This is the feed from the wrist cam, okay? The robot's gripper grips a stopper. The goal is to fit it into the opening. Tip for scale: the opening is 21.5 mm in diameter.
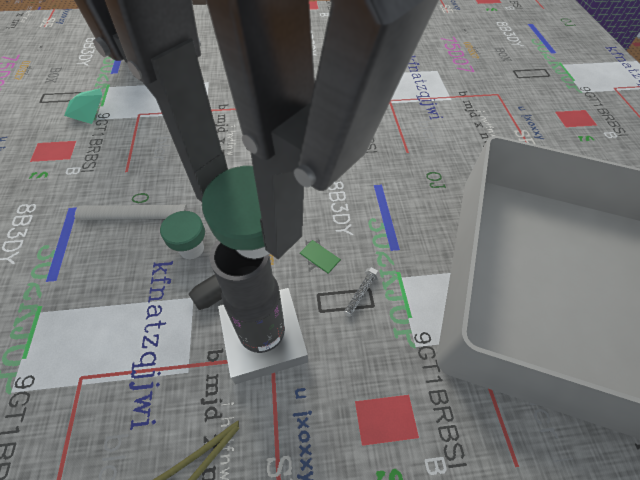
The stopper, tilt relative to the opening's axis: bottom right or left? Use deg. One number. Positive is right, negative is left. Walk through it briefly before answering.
Bottom at [255, 237]
20 mm back along its center line: [248, 213]
If it were straight, that would be at [249, 206]
The difference has a component of 2.0 px left
At about 2.81 px/mm, that's 2.0 / 2.81 = 0.7 mm
Its top leans asin(0.7 / 20) = 2° that way, so its bottom points right
Answer: 2
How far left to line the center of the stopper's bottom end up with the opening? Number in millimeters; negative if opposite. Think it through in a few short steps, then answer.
Bottom at [255, 237], opening at [239, 254]
Gap along the axis ≈ 11.4 mm
Pushed straight in, it lands at [258, 252]
Its miss has a component of 19.1 px right
Scale that way ≈ 2.37 px/mm
Offset = 19.1 / 2.37 = 8.1 mm
Answer: 8.1
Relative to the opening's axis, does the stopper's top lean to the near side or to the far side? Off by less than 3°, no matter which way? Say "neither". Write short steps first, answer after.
Bottom at [255, 237]
20 mm back along its center line: [248, 213]
If it were straight, that would be at [249, 206]
The difference has a component of 6.1 px to the near side
At about 2.18 px/mm, that's 6.1 / 2.18 = 2.8 mm
Its top leans asin(2.8 / 20) = 8° that way, so its bottom points to the far side
Answer: Near side
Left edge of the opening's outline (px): [214, 260]
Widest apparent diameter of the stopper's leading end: 45 px
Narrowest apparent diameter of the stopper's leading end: 40 px
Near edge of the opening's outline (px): [244, 275]
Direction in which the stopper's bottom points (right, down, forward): [-0.03, 0.43, 0.90]
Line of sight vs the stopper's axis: 27°
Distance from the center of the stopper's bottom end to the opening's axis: 8.2 mm
